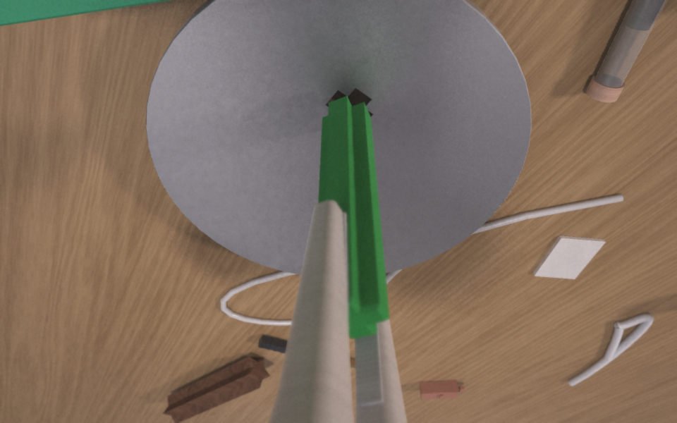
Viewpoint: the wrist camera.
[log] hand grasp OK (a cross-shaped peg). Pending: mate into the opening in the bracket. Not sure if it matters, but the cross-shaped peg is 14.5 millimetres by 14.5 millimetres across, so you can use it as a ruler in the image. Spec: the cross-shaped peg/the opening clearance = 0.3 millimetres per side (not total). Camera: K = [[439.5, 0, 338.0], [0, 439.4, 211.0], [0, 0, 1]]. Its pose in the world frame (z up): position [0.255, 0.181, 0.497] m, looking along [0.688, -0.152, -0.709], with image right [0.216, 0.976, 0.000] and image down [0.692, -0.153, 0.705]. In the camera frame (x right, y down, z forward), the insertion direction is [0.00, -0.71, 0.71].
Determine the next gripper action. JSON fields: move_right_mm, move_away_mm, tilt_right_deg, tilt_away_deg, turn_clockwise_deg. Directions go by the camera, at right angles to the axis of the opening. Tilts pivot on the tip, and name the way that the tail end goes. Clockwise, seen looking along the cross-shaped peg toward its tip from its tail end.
{"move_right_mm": 1.1, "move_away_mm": 1.6, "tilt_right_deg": 0, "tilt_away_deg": 0, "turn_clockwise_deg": -30}

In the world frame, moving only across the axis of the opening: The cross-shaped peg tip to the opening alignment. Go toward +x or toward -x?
+x

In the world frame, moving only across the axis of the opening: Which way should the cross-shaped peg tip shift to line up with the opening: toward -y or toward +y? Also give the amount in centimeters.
+y, 0.08 cm

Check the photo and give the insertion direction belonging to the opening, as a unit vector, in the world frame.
[0.00, 0.00, -1.00]

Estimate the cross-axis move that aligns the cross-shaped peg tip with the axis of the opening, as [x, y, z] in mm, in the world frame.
[1.7, 0.8, 0.0]

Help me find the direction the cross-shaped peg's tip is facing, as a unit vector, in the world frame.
[0.00, 0.00, -1.00]

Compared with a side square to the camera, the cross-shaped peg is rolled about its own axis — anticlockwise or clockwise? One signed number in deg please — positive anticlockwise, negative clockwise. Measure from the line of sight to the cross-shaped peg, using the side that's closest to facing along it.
21
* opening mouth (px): x=349, y=109
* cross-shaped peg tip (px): x=346, y=116
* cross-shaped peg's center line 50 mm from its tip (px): x=349, y=228
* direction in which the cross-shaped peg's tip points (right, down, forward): [0.00, -0.71, 0.71]

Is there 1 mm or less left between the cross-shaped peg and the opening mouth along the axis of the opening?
no
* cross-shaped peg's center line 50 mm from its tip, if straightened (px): x=349, y=228
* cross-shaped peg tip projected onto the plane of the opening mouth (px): x=346, y=105
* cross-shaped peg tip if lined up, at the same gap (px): x=349, y=120
